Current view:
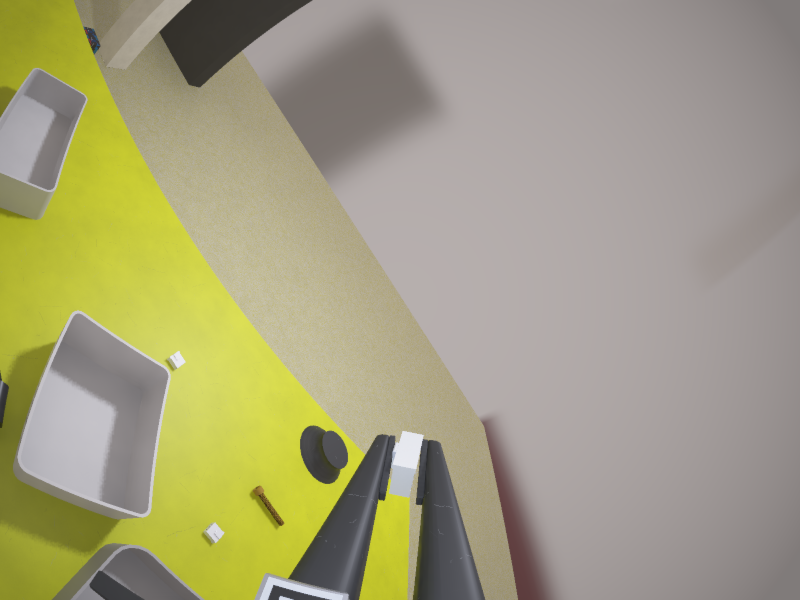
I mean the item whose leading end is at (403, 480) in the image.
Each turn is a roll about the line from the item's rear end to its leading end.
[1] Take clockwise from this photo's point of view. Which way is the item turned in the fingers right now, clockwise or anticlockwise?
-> Clockwise
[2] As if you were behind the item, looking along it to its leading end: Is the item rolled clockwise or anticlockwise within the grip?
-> Clockwise
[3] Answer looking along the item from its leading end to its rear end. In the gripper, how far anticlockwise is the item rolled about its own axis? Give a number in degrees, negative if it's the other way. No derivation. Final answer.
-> 5
